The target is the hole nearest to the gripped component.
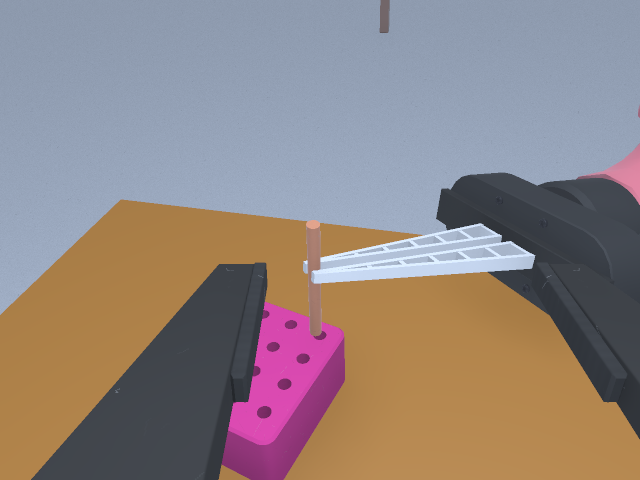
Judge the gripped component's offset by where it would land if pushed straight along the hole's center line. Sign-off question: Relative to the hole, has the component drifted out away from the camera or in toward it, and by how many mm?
In toward the camera, 3.3 mm
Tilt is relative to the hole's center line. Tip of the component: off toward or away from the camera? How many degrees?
Away, 4°
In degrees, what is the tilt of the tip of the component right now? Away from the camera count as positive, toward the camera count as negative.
+4°
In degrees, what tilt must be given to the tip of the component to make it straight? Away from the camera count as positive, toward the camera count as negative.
-4°
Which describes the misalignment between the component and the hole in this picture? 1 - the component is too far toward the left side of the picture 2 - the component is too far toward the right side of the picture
1
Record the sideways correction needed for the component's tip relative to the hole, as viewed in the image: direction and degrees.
Right, 2°
